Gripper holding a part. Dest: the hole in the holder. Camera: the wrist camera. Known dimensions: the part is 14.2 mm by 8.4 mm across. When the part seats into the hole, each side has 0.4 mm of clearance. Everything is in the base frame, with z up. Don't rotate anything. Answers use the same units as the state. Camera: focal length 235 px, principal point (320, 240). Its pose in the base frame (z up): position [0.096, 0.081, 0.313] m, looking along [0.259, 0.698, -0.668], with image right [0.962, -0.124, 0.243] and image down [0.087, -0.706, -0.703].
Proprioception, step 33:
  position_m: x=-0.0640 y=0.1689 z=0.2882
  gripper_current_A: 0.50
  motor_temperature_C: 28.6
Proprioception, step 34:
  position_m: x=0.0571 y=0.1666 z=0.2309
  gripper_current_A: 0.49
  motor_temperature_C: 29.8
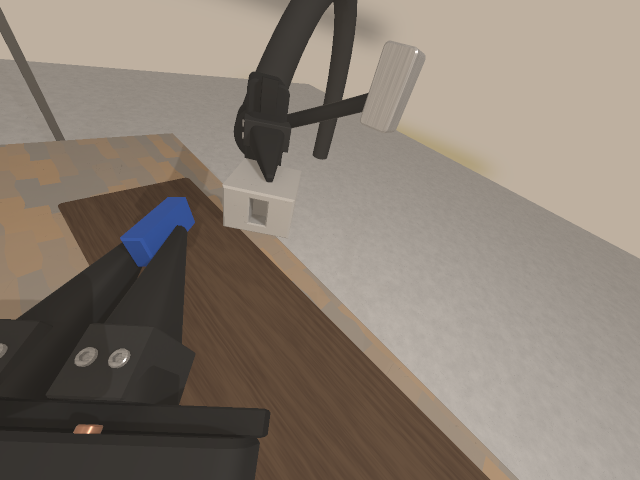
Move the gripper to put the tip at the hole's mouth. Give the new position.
x=0.0926 y=0.1685 z=0.2323

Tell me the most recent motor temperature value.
29.8 C

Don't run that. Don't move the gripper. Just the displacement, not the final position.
x=0.0000 y=0.0000 z=0.0000
